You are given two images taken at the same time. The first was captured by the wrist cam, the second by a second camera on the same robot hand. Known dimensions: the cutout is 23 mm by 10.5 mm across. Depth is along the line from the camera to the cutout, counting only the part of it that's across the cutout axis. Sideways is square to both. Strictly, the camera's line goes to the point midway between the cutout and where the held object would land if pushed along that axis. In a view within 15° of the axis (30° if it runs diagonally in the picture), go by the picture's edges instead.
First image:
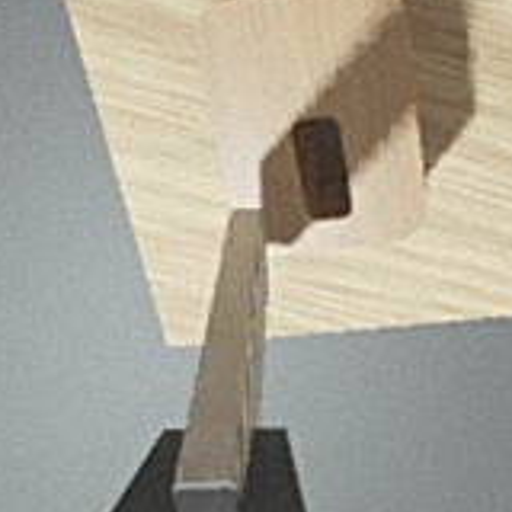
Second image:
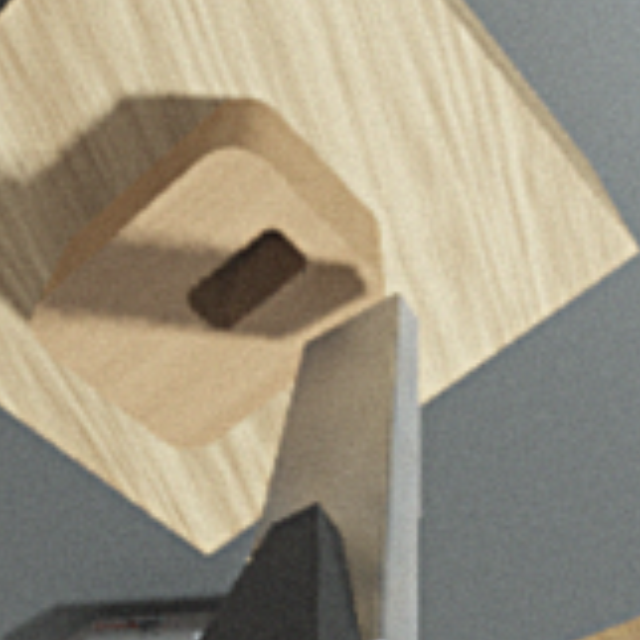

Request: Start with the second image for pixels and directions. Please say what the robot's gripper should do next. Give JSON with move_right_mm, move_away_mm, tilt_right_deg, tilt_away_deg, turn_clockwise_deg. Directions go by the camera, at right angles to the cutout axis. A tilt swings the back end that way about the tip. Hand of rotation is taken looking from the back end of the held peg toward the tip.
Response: {"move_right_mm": -20.6, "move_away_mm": -3.0, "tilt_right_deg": 5, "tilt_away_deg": 6, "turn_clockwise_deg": -9}
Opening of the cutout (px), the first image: (322, 170)
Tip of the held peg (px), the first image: (249, 251)
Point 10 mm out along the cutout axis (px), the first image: (317, 186)
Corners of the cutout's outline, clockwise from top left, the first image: (288, 122), (337, 115), (354, 217), (307, 222)
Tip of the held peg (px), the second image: (361, 333)
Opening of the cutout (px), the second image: (246, 281)
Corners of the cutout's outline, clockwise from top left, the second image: (179, 299), (272, 222), (313, 263), (221, 336)
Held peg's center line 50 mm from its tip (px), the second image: (339, 496)
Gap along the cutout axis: 10.8 mm
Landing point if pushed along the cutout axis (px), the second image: (360, 303)
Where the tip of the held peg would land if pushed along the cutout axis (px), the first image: (258, 231)

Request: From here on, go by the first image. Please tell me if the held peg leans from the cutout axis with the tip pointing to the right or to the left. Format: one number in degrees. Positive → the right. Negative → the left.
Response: -7

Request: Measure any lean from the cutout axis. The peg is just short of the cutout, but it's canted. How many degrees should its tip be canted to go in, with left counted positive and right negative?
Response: -7°
